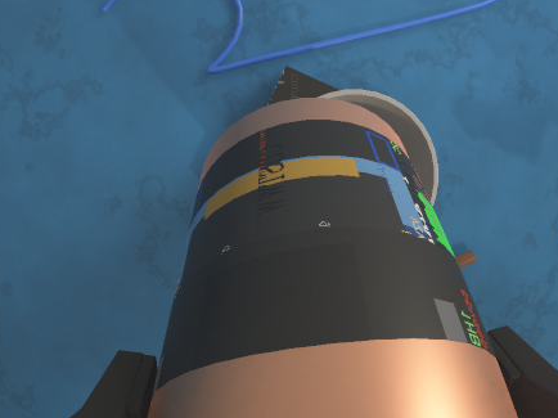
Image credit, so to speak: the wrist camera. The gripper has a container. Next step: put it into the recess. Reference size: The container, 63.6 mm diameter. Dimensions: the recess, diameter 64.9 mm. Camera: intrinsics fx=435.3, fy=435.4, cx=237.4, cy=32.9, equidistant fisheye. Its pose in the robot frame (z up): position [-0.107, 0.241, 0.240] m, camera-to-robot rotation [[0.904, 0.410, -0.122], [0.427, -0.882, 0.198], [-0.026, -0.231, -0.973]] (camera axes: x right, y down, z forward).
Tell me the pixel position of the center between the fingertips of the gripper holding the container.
(323, 380)
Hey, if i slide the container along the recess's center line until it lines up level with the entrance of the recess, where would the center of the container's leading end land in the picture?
(297, 178)
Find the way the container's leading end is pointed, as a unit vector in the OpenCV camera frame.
[0.06, -0.31, 0.95]
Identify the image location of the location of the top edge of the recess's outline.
(352, 94)
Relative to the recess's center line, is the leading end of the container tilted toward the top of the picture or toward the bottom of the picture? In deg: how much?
Up, 32°
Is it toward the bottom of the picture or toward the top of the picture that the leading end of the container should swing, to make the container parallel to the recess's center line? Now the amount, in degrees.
Down, 32°
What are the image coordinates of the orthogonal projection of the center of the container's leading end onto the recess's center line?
(372, 189)
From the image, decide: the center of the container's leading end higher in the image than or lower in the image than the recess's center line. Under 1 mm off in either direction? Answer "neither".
Higher
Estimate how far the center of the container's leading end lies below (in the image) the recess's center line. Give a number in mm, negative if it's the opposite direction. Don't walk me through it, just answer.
-1.9
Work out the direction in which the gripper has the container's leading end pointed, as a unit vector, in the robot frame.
[-0.19, 0.49, -0.85]
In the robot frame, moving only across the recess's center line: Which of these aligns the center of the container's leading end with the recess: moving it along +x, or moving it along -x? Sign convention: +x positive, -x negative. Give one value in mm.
19.9
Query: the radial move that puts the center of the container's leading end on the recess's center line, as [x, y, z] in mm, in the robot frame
[19.9, 7.3, 0.0]
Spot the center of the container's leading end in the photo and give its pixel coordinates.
(306, 186)
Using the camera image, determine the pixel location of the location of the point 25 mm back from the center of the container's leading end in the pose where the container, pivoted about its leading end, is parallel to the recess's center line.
(318, 198)
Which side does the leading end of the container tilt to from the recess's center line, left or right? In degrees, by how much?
Right, 2°
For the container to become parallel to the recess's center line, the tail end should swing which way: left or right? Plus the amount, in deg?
Right, 2°
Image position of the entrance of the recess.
(353, 181)
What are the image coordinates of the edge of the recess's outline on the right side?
(434, 175)
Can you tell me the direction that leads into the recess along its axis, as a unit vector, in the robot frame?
[0.00, 0.00, -1.00]
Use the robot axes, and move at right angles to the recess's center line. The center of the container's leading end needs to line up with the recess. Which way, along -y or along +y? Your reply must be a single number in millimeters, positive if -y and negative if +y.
-7.3
